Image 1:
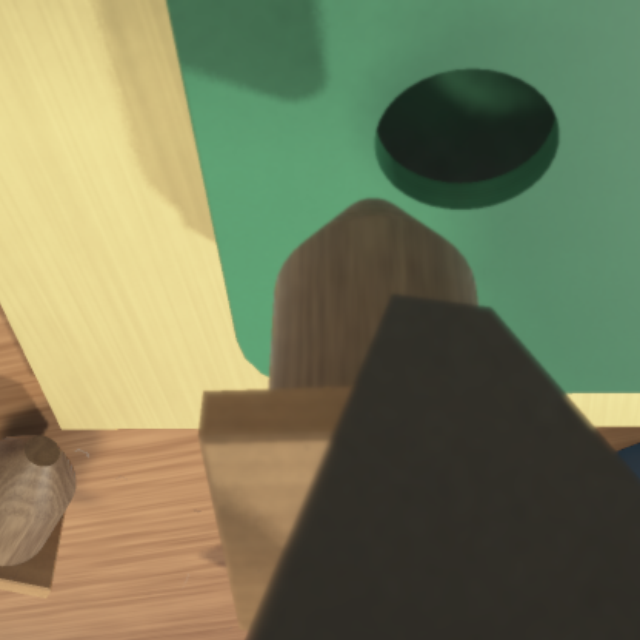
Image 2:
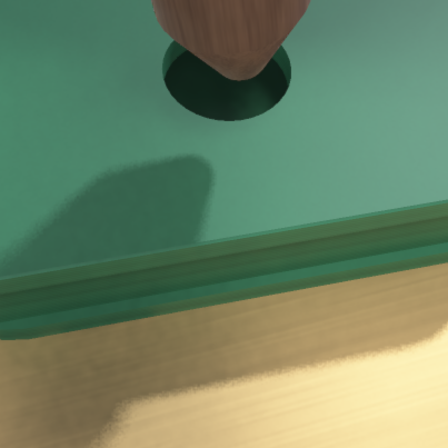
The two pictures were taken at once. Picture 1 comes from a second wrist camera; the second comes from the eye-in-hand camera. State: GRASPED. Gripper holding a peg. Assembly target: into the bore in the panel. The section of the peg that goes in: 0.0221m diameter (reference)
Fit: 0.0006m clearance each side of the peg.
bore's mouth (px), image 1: (466, 144)
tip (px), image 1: (372, 224)
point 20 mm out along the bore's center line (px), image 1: (473, 265)
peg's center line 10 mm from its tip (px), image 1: (374, 280)
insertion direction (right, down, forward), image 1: [0.00, -0.84, 0.55]
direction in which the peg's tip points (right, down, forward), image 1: [-0.03, -0.74, 0.67]
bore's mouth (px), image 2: (227, 68)
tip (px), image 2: (241, 60)
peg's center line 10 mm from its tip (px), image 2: (234, 9)
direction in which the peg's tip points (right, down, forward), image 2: [0.12, 0.39, 0.91]
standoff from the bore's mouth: 14 mm
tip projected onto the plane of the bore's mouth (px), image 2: (236, 121)
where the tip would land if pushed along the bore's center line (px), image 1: (373, 139)
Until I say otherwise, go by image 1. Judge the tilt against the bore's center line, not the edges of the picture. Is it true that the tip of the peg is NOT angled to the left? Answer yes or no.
no
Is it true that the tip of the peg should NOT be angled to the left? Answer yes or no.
yes
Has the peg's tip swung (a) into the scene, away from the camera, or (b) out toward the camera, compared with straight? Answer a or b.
a
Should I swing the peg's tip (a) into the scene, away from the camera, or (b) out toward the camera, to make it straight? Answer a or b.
b
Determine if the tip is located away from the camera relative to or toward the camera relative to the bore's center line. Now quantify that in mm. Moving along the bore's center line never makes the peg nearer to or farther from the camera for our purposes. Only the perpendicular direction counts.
1 mm toward
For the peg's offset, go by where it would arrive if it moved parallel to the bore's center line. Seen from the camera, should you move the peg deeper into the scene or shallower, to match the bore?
Deeper
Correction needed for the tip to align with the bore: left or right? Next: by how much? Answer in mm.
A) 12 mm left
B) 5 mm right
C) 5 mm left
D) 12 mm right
D
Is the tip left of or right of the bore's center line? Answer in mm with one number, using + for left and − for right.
12
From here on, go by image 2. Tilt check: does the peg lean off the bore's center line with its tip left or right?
right
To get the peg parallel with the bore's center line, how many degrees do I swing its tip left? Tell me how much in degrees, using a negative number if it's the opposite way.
9
